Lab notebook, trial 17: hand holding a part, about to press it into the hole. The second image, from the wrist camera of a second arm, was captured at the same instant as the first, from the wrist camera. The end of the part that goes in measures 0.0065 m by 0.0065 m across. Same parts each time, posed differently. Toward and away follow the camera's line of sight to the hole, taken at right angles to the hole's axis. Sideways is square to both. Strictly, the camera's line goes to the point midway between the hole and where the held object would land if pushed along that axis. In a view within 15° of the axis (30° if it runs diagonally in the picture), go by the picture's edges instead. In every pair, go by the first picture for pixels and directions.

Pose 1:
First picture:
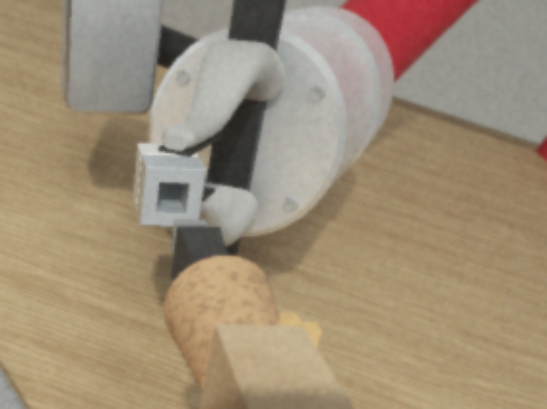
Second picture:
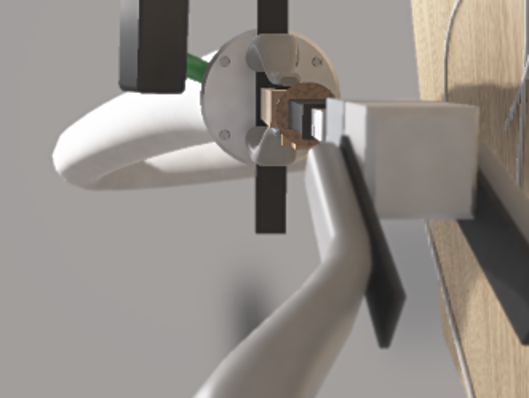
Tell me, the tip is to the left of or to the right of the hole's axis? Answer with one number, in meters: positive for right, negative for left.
0.0000
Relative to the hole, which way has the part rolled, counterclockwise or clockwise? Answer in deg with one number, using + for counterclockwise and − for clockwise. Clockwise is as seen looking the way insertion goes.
0
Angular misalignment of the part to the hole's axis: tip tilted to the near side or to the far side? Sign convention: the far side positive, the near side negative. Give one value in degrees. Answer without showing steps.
0
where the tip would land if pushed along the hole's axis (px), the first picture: x=172, y=198

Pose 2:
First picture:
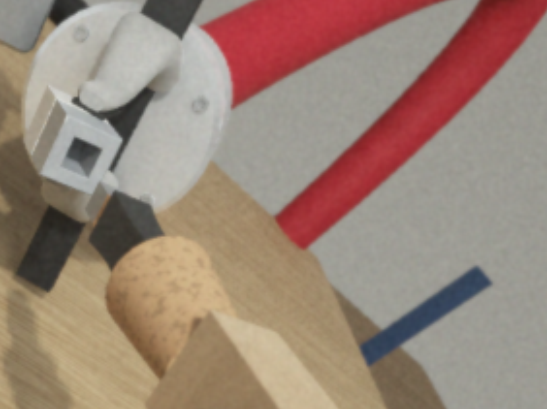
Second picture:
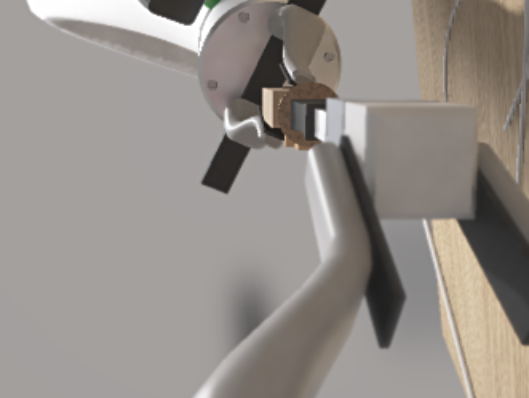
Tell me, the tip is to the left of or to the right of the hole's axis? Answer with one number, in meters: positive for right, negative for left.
-0.0003
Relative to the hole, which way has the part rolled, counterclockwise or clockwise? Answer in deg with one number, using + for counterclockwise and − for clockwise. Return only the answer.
0
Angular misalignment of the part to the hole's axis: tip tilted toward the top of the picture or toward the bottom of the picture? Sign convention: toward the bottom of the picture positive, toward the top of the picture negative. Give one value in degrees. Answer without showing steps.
0
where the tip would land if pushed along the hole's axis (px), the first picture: x=80, y=159

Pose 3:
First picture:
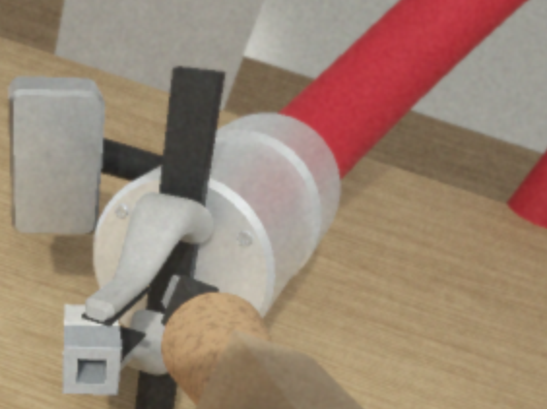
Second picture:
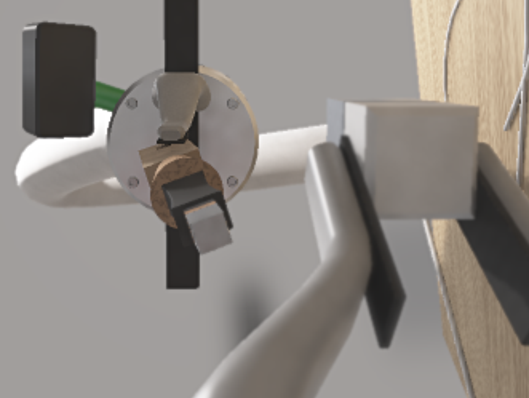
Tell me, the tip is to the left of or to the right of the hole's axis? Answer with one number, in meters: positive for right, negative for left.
0.0239
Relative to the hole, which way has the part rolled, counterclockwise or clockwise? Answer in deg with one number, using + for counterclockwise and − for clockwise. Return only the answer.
-18
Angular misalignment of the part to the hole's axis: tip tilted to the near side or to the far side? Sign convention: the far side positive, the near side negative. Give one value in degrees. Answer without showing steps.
11
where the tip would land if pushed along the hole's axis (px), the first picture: x=176, y=278
